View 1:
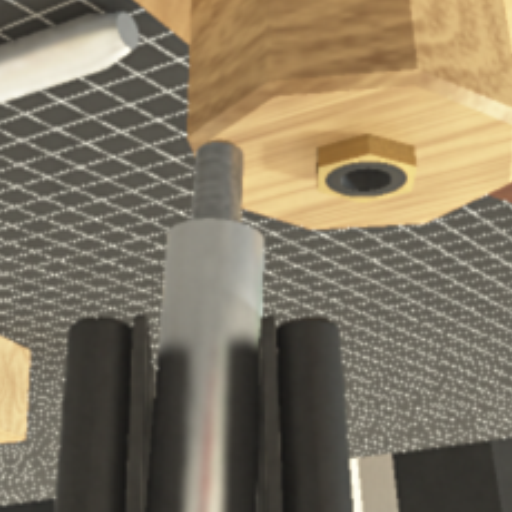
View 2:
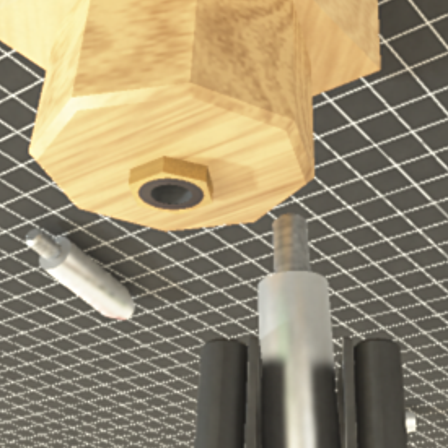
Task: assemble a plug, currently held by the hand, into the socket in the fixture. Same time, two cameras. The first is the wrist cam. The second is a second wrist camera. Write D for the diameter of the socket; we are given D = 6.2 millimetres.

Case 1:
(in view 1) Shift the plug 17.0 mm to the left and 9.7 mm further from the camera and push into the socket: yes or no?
No. That move goes the wrong way. Swing the plug's rear end 2.2 deg to the right, pivoting on its tip. Shift the plug 17.0 mm to the right and 9.7 mm further from the camera. Then push it straight in.
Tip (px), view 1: (220, 147)
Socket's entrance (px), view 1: (366, 179)
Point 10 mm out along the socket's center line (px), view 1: (372, 259)
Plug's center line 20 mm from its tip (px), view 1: (211, 321)
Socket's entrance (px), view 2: (171, 194)
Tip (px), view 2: (289, 219)
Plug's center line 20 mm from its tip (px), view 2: (296, 344)
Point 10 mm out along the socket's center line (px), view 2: (165, 256)
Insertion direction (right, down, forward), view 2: [-0.02, -0.79, 0.61]
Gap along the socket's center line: 0.2 mm
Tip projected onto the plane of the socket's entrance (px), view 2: (289, 217)
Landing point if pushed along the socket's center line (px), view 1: (220, 145)
